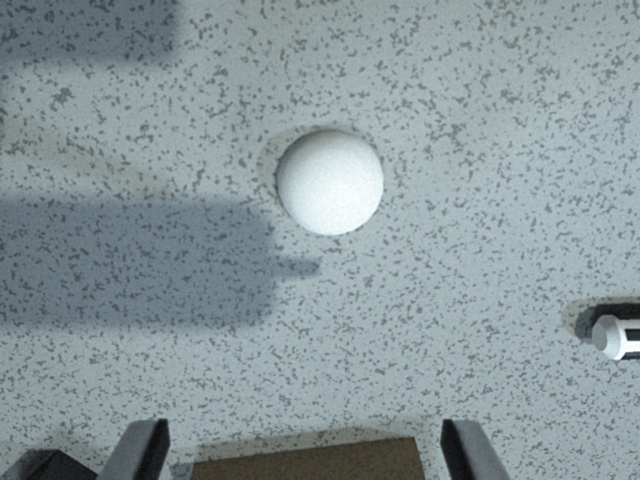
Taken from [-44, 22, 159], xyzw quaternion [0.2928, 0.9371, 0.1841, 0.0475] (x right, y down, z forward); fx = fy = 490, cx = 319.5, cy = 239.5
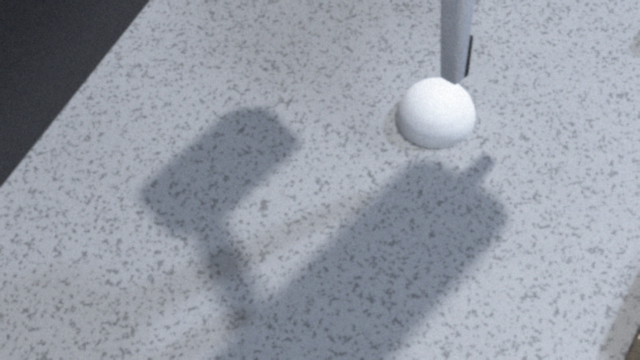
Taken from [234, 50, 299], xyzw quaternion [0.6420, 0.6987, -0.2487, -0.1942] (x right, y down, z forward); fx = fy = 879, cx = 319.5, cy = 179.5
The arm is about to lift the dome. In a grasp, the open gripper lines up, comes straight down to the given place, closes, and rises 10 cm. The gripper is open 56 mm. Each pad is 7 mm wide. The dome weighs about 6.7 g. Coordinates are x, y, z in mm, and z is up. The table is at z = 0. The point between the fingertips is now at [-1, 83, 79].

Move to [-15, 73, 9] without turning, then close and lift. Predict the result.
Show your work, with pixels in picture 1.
Open fingertips: [240, 232] and [411, 233]
Their height above the table: 9 mm
Way in: clear.
The fingers overlap it by 4 mm from their tips.
They only catch its edge, so the first finger pushes it aside.
Answer: A finger catches its edge, and pushes it aside.
